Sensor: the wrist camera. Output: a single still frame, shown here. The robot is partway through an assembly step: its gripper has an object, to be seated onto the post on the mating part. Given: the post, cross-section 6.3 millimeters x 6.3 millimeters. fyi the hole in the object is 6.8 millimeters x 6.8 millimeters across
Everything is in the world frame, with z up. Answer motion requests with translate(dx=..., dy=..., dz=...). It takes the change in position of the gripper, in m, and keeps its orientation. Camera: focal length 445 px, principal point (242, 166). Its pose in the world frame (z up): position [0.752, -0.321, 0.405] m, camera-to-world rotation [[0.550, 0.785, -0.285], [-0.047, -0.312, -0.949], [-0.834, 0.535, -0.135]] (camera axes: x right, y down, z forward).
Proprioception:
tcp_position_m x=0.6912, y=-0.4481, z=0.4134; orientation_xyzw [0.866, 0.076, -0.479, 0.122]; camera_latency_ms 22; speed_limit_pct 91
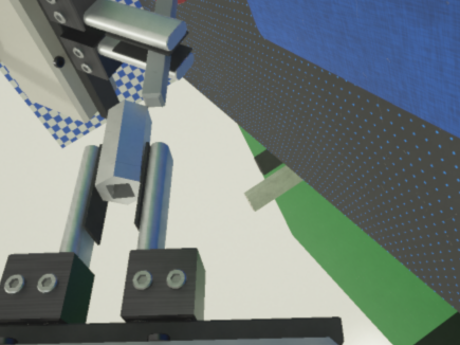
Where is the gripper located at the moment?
x=0.6912, y=-0.4481, z=0.4134
